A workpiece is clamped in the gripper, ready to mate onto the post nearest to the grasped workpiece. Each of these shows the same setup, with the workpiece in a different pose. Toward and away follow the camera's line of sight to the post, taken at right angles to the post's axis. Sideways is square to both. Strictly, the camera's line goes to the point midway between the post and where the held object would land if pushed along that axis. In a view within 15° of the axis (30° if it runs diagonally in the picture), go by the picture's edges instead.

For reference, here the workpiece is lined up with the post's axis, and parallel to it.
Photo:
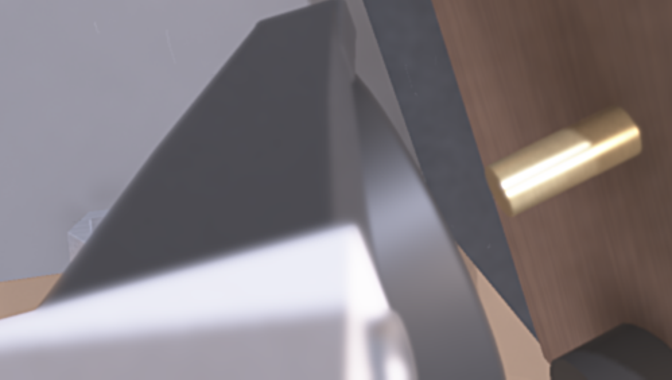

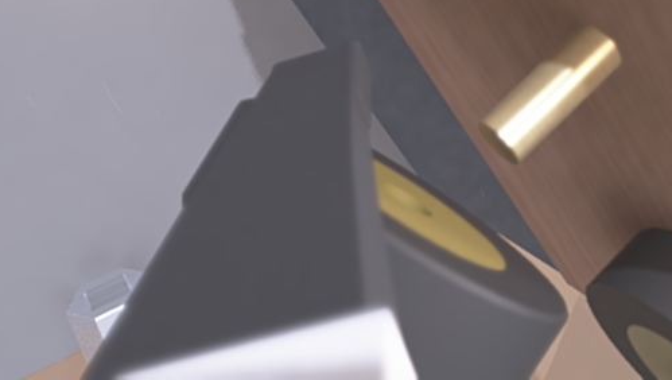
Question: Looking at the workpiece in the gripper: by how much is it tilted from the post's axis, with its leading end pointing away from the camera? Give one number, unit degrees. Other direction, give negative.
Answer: -19
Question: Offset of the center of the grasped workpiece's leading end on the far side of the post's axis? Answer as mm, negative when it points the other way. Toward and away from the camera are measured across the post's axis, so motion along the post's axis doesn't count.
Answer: 1
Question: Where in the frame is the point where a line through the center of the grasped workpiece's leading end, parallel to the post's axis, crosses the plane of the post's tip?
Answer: [480, 127]
